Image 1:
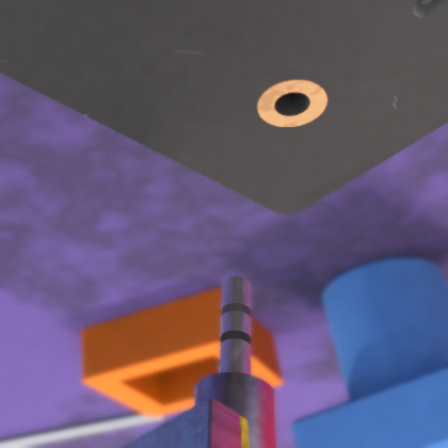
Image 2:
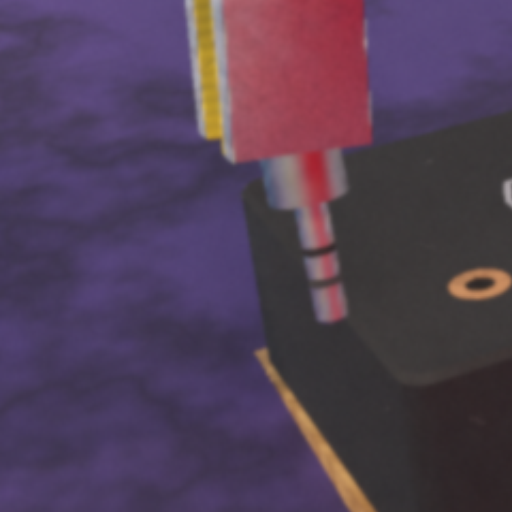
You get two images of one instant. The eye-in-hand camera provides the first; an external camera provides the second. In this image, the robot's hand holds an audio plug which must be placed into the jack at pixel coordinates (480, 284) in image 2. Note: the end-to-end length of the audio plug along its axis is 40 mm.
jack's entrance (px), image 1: [292, 104]
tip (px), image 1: [236, 281]
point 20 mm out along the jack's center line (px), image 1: [328, 274]
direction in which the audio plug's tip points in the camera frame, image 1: [0.10, -0.62, 0.78]
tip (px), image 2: [333, 319]
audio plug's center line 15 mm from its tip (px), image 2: [306, 186]
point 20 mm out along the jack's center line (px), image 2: [460, 129]
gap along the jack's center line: 7 mm
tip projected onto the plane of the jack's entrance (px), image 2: [342, 379]
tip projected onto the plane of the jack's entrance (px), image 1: [230, 229]

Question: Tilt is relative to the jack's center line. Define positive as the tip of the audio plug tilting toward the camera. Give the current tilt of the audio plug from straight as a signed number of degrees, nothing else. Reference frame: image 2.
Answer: 8.6

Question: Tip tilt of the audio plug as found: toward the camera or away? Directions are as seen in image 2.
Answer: As found, the tip is tilted 8.6° toward the camera.

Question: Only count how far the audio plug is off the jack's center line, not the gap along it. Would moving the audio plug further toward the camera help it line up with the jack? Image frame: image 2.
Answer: No

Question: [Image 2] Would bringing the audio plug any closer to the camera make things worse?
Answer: Yes

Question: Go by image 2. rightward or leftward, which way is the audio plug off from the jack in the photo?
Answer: leftward

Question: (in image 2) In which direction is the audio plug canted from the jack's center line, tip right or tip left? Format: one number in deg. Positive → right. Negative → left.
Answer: 2.9

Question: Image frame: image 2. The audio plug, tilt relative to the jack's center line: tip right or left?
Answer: right

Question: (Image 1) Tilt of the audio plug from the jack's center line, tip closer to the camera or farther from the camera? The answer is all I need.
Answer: farther

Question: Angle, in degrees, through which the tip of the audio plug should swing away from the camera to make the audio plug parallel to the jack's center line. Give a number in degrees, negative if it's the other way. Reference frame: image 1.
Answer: -7.0
